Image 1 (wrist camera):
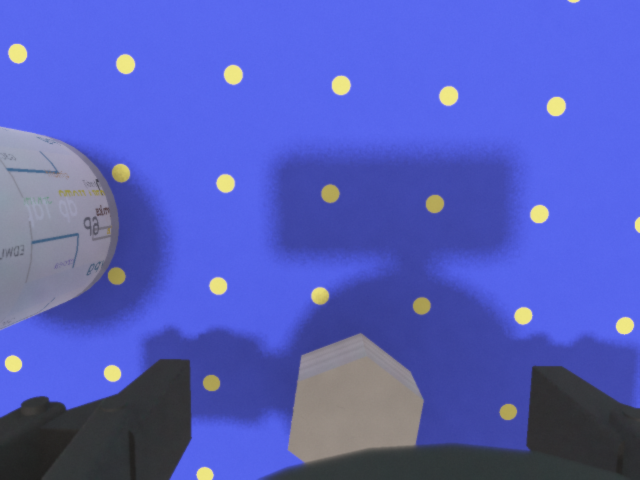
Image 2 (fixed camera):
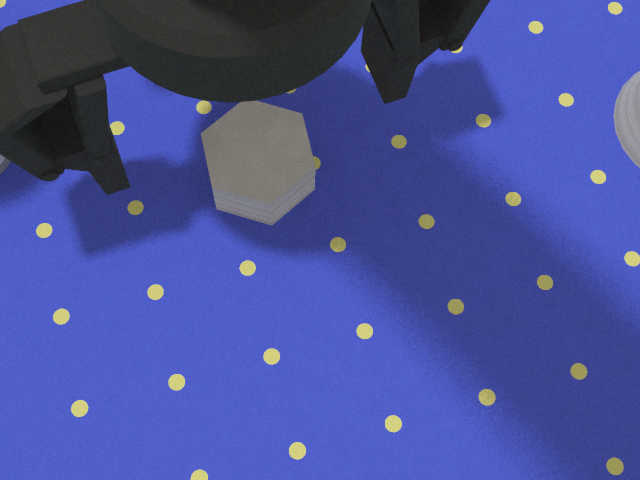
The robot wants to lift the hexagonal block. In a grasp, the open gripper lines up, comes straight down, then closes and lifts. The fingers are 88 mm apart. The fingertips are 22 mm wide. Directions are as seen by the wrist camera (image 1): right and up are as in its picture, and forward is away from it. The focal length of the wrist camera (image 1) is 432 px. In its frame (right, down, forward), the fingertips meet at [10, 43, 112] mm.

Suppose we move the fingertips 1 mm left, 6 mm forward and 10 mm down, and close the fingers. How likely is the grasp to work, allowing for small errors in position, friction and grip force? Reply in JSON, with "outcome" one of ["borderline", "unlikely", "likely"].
{"outcome": "borderline"}

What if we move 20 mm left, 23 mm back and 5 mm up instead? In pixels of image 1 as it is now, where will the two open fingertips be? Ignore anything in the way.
[64, 416] and [486, 424]

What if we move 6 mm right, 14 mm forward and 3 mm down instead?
[226, 394] and [528, 400]

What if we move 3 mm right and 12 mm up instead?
[201, 353] and [539, 359]
